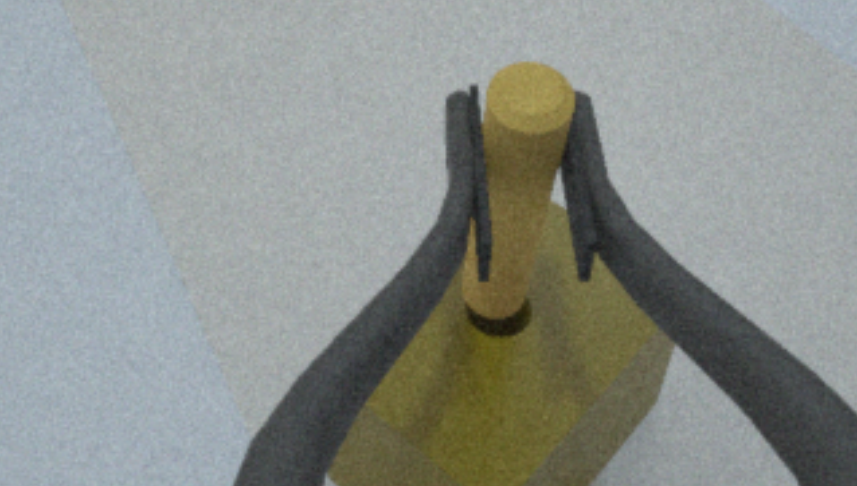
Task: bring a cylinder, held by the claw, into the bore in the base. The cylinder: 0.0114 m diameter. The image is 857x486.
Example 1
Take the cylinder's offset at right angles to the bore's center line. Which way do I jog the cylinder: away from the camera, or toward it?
toward

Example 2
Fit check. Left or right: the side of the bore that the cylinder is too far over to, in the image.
Left

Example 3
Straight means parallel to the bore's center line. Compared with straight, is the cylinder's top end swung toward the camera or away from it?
The top end is swung toward the camera.

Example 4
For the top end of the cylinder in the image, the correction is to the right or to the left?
left
